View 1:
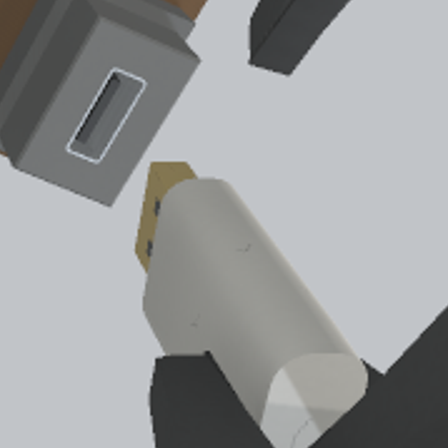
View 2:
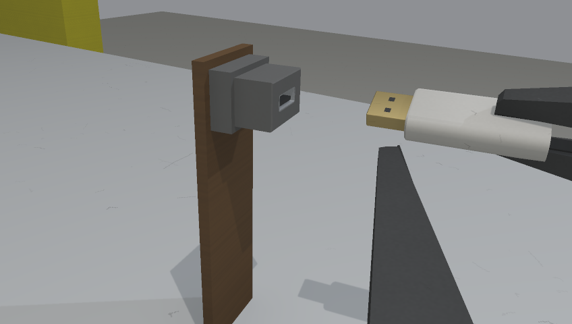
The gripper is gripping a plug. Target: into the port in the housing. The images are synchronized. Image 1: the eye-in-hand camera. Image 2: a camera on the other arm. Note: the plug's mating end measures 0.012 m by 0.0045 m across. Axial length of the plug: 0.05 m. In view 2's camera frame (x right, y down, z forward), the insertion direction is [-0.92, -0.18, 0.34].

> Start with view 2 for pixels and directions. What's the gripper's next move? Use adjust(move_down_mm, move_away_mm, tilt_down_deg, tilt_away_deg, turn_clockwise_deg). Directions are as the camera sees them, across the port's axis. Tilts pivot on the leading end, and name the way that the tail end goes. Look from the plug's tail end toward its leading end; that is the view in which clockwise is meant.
adjust(1.1, -0.7, 0, 0, 22)
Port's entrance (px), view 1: (105, 116)
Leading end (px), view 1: (160, 207)
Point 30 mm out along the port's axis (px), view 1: (164, 206)
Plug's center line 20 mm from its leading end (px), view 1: (208, 285)
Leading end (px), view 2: (371, 107)
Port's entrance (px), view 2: (287, 98)
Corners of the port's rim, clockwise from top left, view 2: (279, 96), (294, 87), (294, 101), (279, 111)
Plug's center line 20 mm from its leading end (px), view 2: (437, 117)
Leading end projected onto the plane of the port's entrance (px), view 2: (288, 95)
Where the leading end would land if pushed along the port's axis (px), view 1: (107, 124)
